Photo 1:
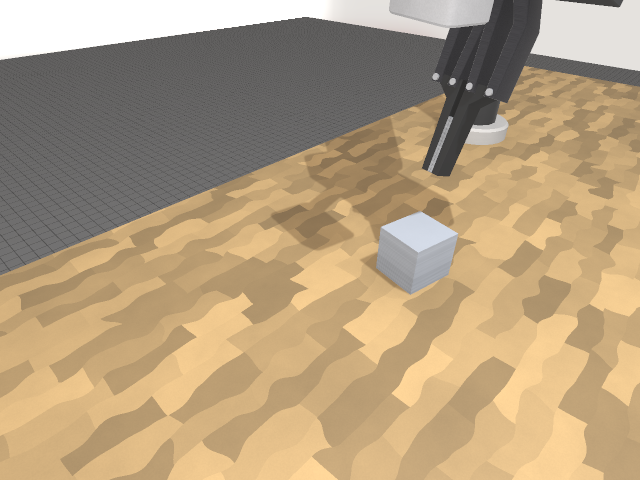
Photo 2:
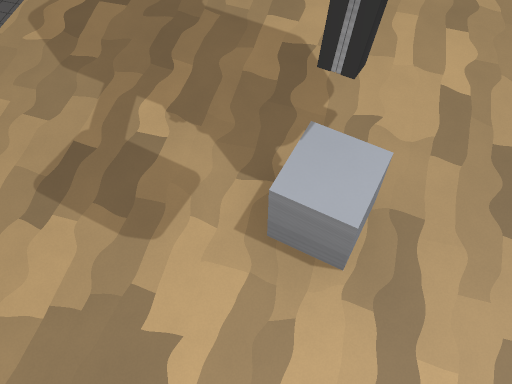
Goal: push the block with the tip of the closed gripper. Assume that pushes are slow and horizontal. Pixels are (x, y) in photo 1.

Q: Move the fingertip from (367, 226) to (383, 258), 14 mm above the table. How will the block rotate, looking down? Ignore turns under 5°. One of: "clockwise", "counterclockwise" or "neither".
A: counterclockwise
